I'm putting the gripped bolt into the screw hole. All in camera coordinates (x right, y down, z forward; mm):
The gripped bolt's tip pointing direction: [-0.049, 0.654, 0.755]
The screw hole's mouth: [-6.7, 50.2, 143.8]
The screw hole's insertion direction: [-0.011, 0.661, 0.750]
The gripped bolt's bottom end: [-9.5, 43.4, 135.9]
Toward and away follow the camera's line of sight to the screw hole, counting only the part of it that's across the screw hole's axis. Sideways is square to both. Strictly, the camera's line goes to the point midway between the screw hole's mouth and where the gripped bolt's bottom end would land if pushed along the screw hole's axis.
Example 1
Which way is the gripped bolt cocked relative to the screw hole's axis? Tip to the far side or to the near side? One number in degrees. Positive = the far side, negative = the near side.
1
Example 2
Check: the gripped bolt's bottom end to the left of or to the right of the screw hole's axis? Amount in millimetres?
3 mm left
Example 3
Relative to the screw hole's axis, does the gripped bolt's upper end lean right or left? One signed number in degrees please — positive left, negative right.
-2
